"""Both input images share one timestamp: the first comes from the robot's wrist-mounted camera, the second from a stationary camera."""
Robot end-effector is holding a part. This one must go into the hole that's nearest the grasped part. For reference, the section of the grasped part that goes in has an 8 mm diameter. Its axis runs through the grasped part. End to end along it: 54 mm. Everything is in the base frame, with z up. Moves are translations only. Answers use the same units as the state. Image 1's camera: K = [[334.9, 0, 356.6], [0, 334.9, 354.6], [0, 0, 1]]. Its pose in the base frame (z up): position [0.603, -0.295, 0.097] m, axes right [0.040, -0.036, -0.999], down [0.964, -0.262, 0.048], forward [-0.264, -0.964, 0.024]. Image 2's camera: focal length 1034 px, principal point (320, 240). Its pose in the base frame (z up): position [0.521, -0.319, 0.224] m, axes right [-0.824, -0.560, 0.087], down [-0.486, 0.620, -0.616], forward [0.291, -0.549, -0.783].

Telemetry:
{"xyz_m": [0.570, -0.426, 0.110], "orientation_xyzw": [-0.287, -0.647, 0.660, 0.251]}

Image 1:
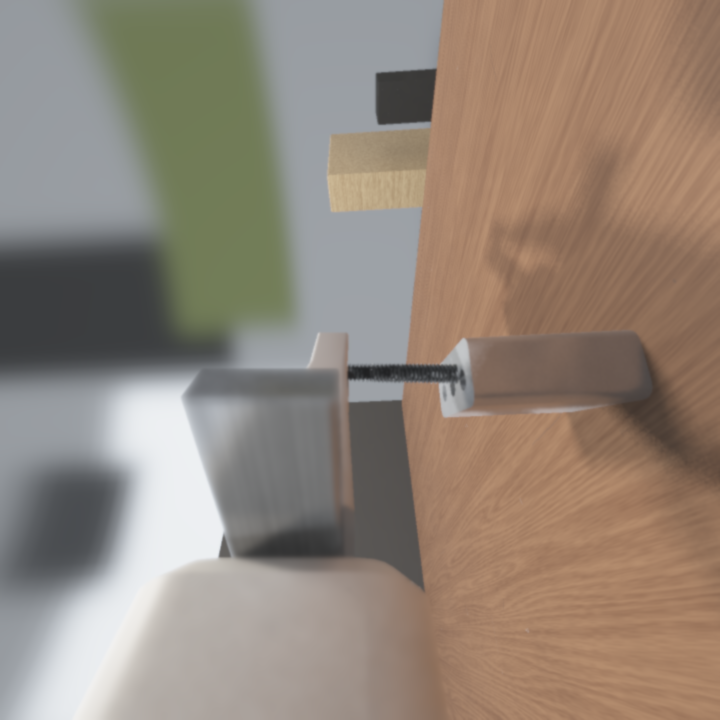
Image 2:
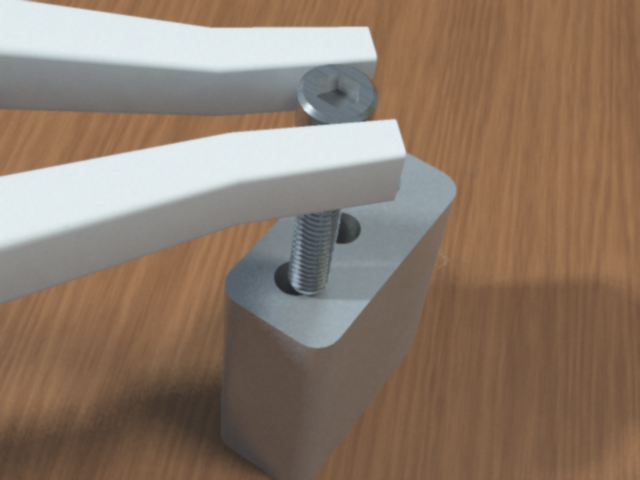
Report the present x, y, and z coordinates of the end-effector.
[0.570, -0.426, 0.110]
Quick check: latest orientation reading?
[-0.287, -0.647, 0.660, 0.251]
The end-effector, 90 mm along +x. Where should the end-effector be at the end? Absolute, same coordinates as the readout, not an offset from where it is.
[0.660, -0.426, 0.110]
